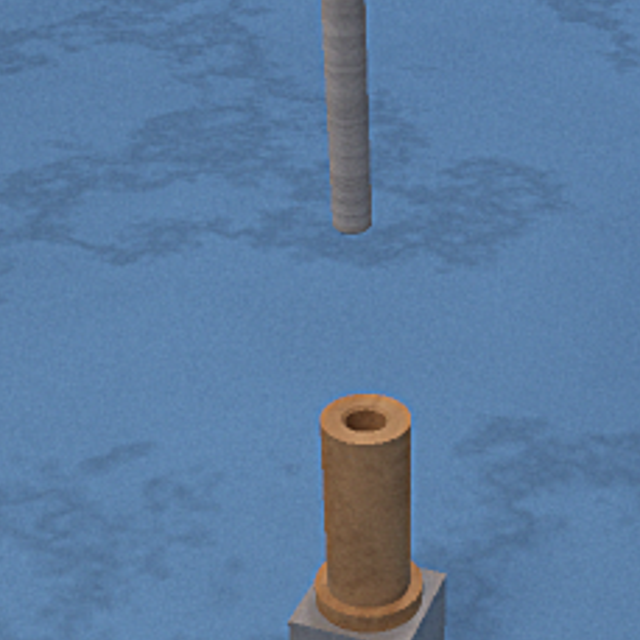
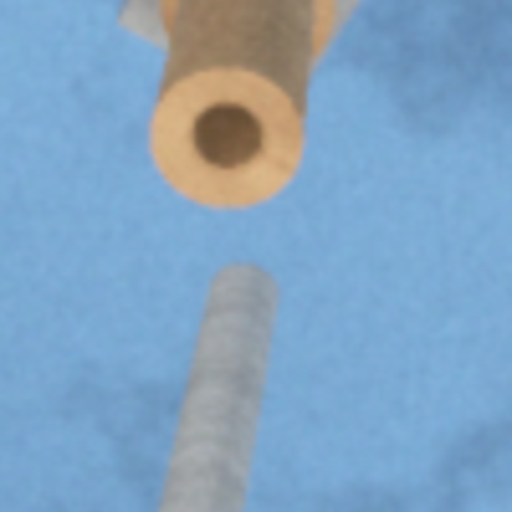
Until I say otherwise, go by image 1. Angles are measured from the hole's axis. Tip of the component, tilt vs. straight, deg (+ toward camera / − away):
-1.9°
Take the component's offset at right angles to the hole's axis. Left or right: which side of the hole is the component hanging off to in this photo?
left
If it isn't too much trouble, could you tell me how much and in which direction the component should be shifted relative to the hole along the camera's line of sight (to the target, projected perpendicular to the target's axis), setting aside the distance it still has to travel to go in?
3 mm toward the camera
